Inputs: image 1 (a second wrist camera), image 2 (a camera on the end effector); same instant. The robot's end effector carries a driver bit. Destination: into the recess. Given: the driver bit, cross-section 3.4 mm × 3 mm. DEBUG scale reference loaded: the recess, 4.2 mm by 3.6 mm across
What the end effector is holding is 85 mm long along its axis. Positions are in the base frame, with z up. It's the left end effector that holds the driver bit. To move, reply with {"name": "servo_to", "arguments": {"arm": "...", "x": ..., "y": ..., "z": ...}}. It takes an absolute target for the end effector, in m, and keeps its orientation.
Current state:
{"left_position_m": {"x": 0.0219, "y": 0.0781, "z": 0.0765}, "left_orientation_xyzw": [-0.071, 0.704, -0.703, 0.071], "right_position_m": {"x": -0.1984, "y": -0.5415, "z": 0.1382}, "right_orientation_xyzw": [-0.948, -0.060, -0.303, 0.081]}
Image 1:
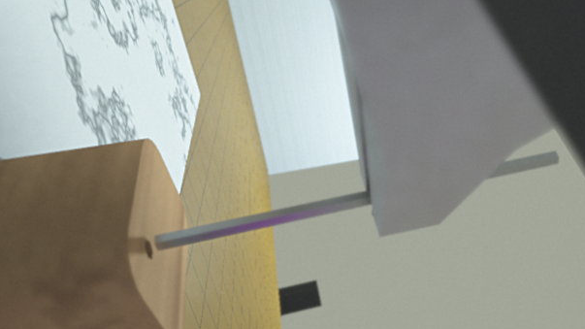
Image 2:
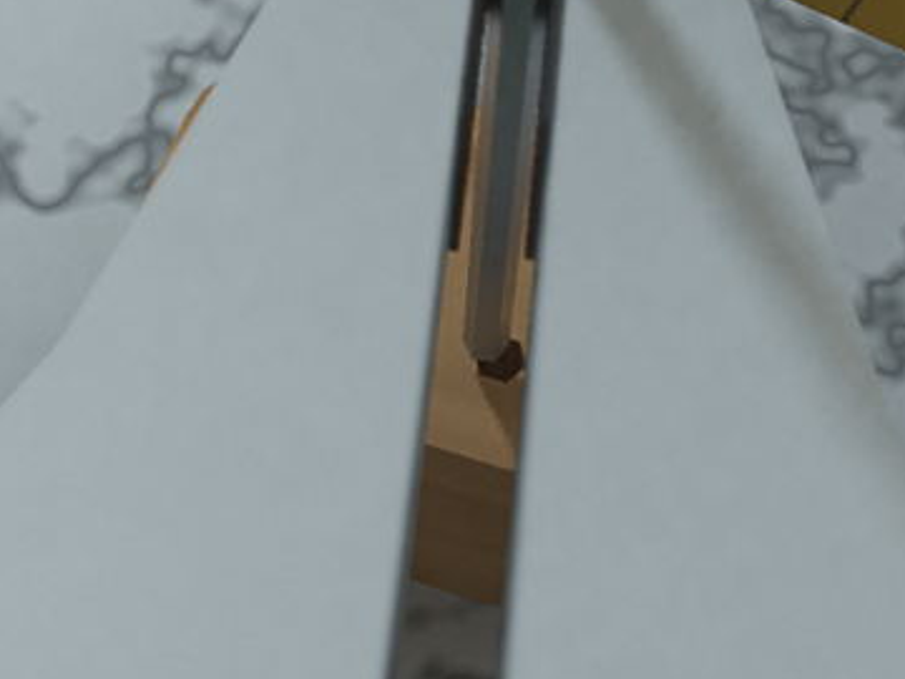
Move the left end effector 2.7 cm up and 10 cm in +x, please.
{"name": "servo_to", "arguments": {"arm": "left", "x": 0.1219, "y": 0.0781, "z": 0.1035}}

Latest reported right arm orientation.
[-0.948, -0.060, -0.303, 0.081]
